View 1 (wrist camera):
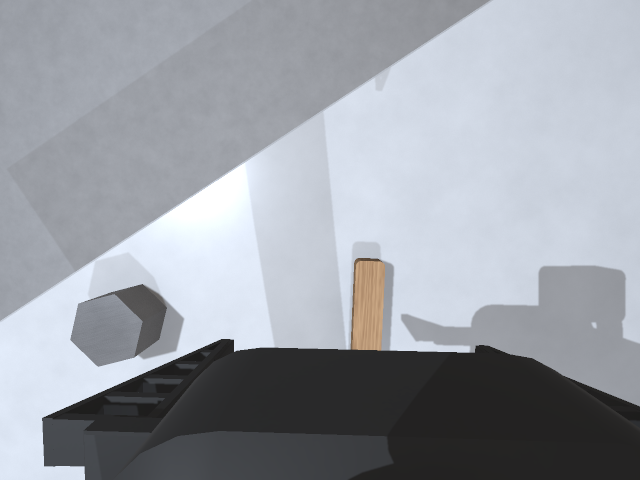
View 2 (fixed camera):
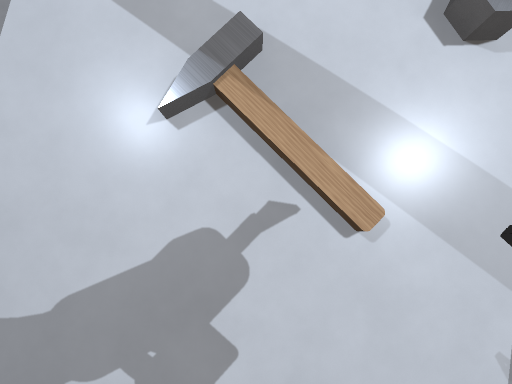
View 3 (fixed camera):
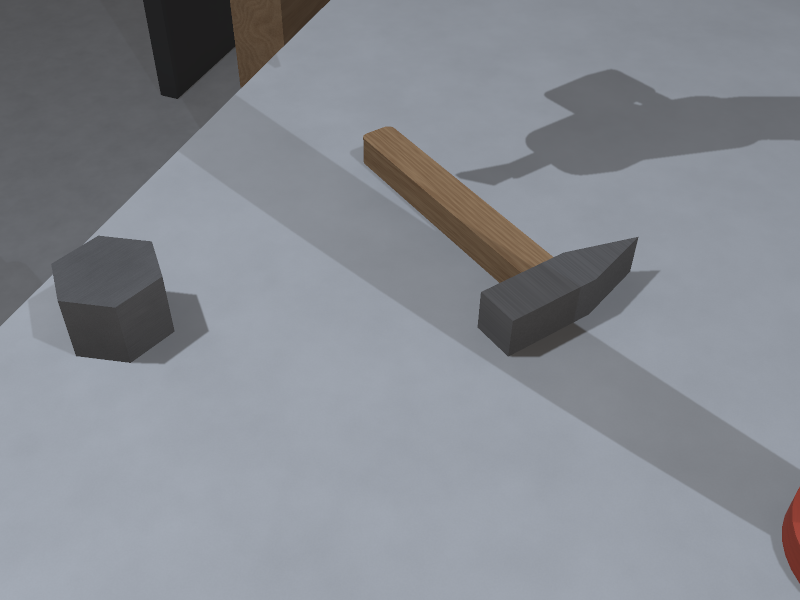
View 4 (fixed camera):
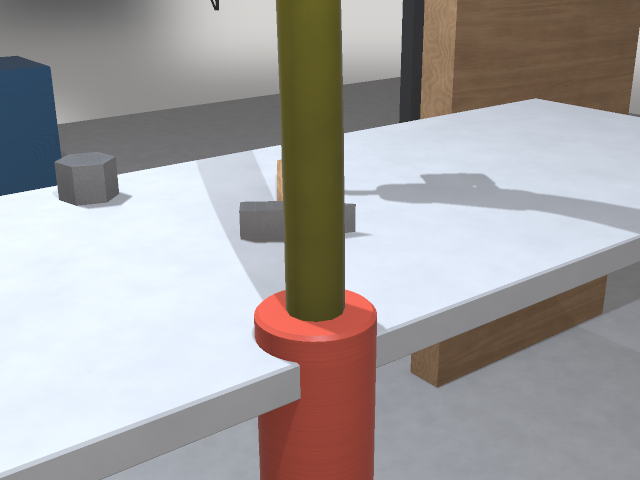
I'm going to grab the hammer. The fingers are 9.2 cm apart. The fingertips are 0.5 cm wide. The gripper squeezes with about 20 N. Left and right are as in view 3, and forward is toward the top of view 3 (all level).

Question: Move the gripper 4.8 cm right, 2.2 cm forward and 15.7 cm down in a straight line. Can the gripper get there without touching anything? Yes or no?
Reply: Yes
